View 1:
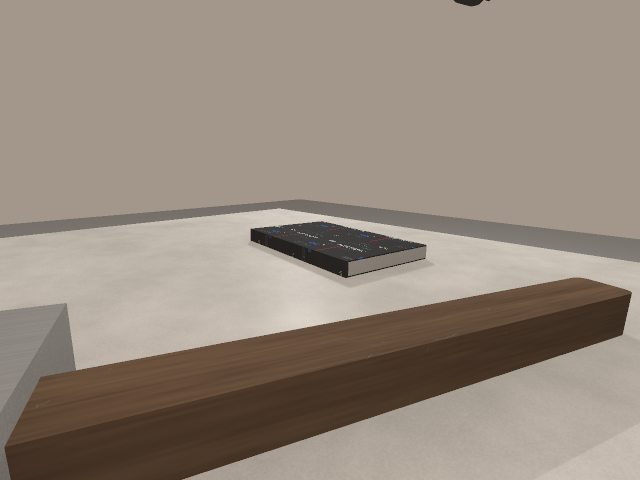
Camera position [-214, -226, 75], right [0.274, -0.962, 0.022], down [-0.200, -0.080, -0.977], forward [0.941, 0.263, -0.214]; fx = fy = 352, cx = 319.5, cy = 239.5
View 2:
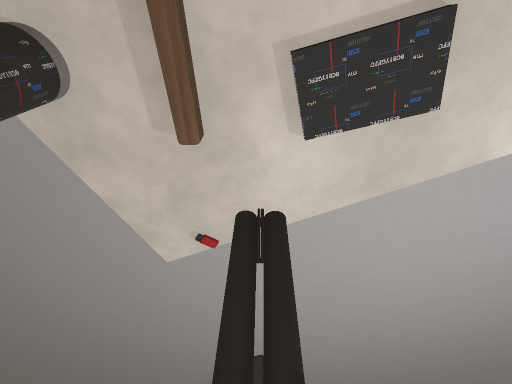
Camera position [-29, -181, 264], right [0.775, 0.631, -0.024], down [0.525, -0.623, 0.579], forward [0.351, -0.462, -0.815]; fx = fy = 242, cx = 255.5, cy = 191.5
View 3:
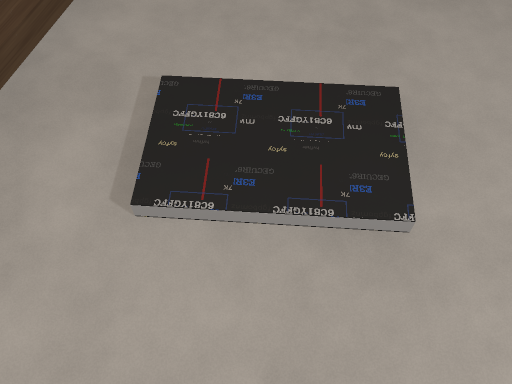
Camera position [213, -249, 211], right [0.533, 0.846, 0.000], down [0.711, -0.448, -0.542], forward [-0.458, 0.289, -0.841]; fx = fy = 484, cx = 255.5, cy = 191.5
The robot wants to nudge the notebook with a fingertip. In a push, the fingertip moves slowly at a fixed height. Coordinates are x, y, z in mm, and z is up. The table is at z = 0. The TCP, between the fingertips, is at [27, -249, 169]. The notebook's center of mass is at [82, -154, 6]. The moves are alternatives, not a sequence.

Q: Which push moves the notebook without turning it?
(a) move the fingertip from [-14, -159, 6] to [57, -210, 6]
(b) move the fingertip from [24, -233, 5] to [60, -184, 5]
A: (b)

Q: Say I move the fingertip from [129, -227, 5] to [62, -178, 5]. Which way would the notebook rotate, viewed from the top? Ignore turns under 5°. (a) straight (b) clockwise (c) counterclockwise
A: b

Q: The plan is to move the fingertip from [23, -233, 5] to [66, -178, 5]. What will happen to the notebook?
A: It slides along with almost no turn.

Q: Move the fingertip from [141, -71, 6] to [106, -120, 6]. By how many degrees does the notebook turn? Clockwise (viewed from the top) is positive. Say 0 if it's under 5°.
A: 0

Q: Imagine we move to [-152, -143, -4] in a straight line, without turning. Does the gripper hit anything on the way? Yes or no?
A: Yes

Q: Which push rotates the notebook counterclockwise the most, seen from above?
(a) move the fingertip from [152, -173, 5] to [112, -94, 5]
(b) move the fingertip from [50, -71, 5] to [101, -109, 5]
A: (a)

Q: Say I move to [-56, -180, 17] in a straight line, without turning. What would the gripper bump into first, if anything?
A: Nothing

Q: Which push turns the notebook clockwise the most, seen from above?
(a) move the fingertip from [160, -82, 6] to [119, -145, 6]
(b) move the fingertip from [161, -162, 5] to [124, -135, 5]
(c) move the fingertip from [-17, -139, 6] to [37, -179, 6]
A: (a)
